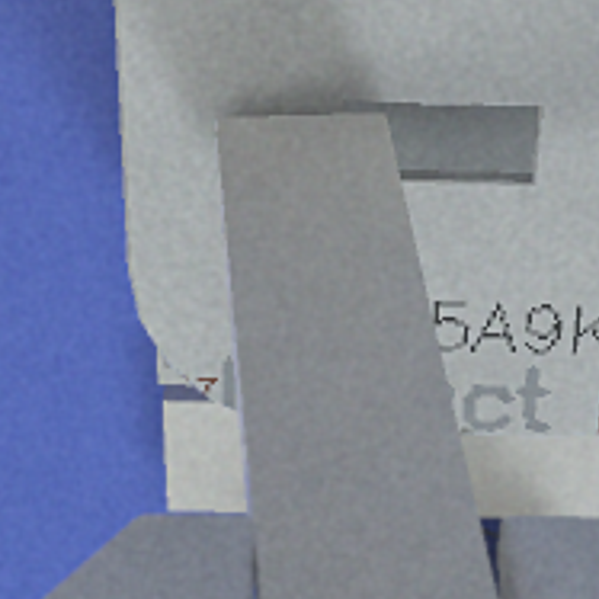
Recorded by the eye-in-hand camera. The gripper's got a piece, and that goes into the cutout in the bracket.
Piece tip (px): (300, 142)
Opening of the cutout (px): (440, 143)
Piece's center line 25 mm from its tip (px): (327, 312)
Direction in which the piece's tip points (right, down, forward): [-0.08, -0.64, 0.77]
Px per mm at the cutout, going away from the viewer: 11.5
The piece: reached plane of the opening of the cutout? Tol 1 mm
Yes
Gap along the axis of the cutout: 1 mm
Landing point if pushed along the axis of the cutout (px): (300, 137)
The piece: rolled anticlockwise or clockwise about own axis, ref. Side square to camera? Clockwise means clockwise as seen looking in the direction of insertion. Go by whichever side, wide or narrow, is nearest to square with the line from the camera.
Clockwise
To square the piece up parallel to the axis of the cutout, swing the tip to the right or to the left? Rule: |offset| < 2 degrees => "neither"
Right
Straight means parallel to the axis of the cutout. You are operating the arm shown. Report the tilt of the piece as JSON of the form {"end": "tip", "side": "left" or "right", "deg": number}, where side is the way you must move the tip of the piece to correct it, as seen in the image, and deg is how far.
{"end": "tip", "side": "right", "deg": 6}
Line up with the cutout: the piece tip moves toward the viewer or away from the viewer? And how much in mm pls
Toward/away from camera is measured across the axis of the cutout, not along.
0 mm
